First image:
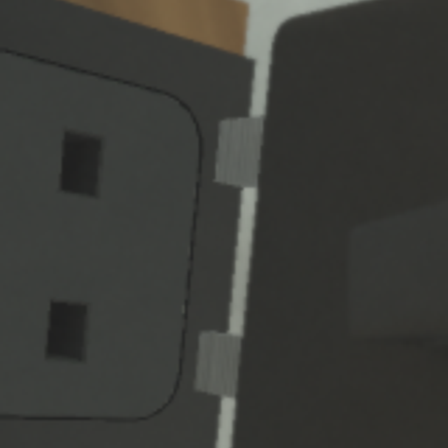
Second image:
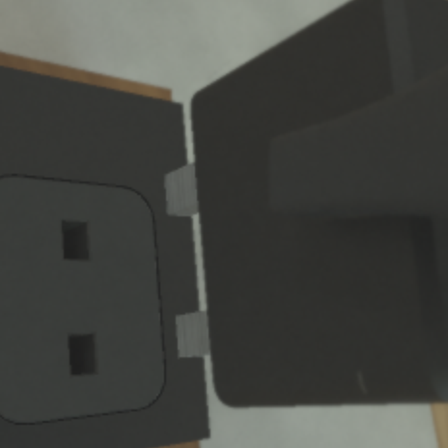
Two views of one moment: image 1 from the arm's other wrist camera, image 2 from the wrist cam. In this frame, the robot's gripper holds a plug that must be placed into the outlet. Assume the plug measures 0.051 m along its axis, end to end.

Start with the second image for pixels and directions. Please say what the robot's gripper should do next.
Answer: It's lined up and straight, so guide it straight in.
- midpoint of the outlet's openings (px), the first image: x=74, y=248
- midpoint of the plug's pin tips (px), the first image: x=220, y=259
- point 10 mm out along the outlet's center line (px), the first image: x=111, y=250
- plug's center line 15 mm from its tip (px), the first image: x=308, y=264
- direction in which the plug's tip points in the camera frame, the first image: [-0.65, -0.15, 0.75]
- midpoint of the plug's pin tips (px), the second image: x=180, y=265
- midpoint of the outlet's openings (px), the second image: x=79, y=296
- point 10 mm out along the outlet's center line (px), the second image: x=105, y=288
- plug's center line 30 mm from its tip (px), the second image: x=317, y=226
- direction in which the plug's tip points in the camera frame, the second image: [-0.65, 0.16, 0.75]
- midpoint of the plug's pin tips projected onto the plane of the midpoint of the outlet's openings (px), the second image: x=79, y=295
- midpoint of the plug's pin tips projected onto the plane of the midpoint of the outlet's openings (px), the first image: x=74, y=250
